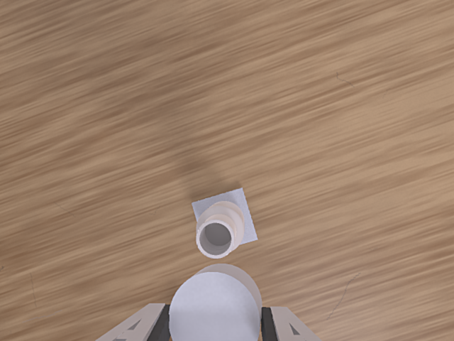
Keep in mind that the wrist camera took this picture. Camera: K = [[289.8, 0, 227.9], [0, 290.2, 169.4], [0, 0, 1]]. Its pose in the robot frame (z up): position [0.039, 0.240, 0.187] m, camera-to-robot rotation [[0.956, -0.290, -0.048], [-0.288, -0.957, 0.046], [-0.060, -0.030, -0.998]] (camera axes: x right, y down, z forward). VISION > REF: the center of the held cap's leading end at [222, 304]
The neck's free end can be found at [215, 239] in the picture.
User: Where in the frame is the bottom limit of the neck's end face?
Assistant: [215, 258]
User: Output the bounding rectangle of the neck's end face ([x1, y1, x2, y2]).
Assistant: [196, 219, 234, 258]
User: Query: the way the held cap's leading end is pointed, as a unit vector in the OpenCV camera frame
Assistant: [0.16, 0.15, 0.98]
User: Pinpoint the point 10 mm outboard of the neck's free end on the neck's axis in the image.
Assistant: [212, 244]
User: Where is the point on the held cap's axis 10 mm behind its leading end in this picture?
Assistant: [215, 316]
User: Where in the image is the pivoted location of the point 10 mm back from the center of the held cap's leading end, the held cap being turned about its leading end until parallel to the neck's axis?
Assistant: [219, 321]
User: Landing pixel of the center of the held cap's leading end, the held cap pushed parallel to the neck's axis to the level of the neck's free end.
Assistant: [229, 264]
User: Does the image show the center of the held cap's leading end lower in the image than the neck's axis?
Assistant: Yes
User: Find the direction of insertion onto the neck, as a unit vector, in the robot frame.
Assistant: [0.00, 0.00, -1.00]
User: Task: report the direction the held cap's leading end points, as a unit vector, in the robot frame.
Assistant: [0.06, -0.14, -0.99]
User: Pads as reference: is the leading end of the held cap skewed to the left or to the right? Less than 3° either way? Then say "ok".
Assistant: Right
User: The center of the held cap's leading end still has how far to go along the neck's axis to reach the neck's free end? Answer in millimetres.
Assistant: Hard to tell when looking along the axis: probably 36 to 50 mm. A side view would settle it.
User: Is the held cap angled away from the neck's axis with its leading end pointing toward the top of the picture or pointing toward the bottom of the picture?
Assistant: Down
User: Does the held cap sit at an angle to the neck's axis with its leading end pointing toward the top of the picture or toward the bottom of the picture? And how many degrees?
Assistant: Down, 6.8°
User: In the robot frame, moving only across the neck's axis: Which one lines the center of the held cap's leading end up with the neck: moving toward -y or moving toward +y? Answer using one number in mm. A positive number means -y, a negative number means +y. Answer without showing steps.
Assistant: -12.3
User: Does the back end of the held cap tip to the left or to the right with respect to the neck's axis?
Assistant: Left
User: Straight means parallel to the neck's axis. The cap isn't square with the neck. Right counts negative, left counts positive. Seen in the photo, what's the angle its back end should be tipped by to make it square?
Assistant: -5.7°
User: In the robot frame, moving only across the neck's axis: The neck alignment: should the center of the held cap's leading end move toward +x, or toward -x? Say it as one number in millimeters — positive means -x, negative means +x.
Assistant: 2.9
